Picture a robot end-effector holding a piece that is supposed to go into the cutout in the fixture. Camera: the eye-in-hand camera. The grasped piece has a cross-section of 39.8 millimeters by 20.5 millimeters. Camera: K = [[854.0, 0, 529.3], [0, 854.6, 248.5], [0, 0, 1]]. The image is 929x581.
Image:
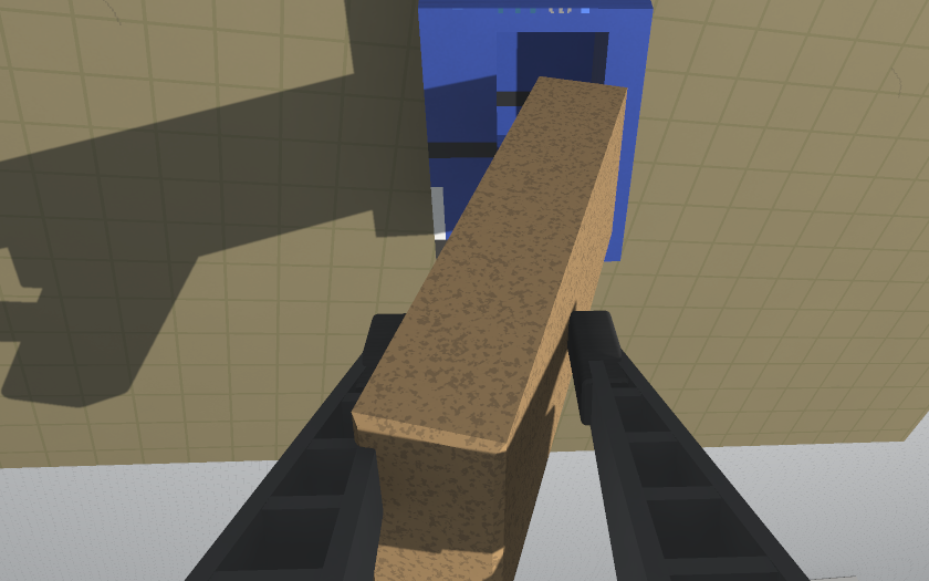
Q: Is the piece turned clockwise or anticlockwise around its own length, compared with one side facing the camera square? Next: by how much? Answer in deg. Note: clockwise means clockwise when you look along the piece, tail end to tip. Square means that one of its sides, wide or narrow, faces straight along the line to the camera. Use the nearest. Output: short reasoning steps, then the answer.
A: Across its tip, its midline runs from (541, 150) to (614, 161)
Square to the camera, that would run from (543, 142) to (612, 169)
So it's rolled about 15° anticlockwise
Answer: Anticlockwise, 15°
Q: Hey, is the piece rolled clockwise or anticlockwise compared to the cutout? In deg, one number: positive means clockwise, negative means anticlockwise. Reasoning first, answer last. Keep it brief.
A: Across its tip, its midline runs from (541, 150) to (614, 161)
Matched to the cutout, that would run from (541, 150) to (614, 161)
So it's rolled about 0°
Answer: 0
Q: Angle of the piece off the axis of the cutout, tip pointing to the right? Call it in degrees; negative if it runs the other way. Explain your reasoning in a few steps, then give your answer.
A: Tip at (578, 156)
50 mm back along its center line: (531, 274)
If it were straight, that would be at (598, 305)
The difference has a component of 62.4 px to the left
At about 5.04 px/mm, that's 62.4 / 5.04 = 12.4 mm
Its tail end leans asin(12.4 / 50) = 14° that way, so its tip points to the right
Answer: 14
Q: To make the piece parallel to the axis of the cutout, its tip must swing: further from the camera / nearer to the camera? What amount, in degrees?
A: Nearer, 10°
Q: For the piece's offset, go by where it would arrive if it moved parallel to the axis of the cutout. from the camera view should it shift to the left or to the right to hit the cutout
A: to the left
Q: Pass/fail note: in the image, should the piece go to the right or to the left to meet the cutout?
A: To the left
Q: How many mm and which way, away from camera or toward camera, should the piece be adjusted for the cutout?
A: 5.5 mm toward the camera.
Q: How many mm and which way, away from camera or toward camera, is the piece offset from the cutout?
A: 5.5 mm away from the camera.
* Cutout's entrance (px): (549, 114)
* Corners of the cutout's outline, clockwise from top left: (496, 32), (609, 32), (594, 185), (497, 186)
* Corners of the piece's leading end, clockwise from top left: (545, 79), (622, 89), (608, 225), (538, 215)
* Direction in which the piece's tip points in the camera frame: [0.23, -0.55, 0.80]
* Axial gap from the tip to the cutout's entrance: 10.9 mm
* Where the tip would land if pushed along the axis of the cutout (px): (574, 130)
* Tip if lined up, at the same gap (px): (551, 140)
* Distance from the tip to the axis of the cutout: 8.0 mm
